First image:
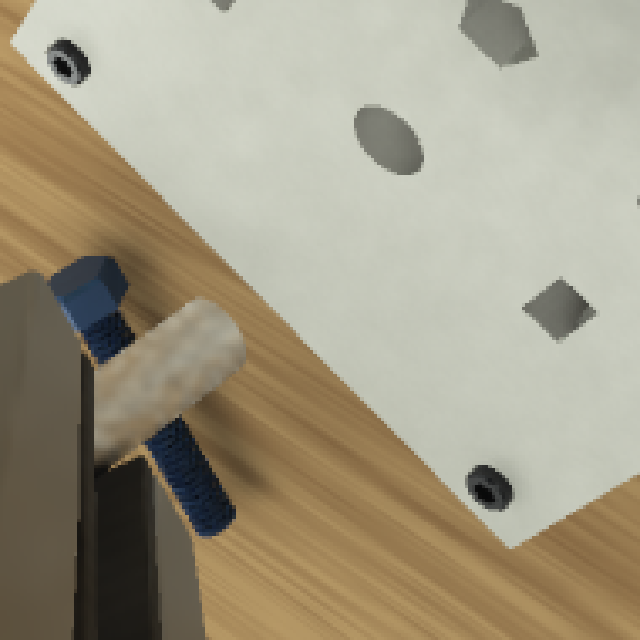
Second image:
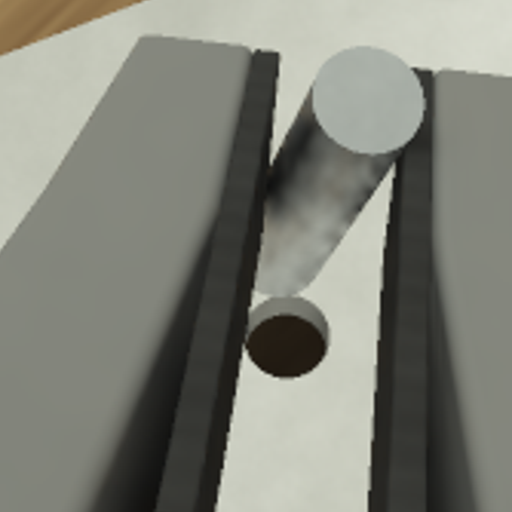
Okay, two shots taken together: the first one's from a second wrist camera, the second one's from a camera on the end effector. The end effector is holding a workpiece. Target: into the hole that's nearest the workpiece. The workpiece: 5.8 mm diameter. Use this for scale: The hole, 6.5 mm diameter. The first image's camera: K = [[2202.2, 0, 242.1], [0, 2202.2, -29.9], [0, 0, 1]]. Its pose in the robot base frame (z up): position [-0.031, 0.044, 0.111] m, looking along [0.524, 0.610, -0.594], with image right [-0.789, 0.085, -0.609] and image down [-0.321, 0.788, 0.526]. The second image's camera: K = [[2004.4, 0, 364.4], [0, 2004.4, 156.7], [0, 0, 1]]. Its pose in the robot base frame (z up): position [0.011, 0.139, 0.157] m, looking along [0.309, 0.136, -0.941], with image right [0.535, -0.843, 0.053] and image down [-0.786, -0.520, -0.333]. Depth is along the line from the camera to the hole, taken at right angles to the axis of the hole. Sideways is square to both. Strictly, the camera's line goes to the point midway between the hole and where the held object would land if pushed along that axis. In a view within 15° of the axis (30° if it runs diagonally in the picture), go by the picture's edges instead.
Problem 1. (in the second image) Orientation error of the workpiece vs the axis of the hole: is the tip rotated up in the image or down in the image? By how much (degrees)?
0.7° up
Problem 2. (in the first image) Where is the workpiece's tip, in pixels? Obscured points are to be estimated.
(215, 335)
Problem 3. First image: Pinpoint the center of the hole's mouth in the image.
(388, 140)
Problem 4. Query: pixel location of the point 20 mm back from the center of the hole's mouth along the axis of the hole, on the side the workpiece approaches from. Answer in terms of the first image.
(227, 302)
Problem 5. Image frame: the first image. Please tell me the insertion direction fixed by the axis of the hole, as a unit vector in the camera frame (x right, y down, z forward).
[0.61, -0.53, 0.59]
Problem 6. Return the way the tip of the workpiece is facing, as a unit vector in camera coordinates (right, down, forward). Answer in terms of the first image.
[0.67, -0.39, 0.63]
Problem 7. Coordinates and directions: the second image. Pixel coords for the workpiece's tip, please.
(277, 253)
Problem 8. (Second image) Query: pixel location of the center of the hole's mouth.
(286, 336)
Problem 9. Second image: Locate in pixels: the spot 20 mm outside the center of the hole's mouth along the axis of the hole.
(292, 260)
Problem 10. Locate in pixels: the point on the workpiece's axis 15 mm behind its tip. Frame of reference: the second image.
(319, 182)
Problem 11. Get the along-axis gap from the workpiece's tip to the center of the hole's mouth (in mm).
22
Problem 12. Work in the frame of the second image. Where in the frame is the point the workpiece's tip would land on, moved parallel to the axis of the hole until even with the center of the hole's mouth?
(273, 339)
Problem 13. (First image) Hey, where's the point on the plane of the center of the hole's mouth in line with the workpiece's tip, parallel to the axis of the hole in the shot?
(396, 151)
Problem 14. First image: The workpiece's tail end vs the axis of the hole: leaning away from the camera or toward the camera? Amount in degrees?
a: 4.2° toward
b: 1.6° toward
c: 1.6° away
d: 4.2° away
a
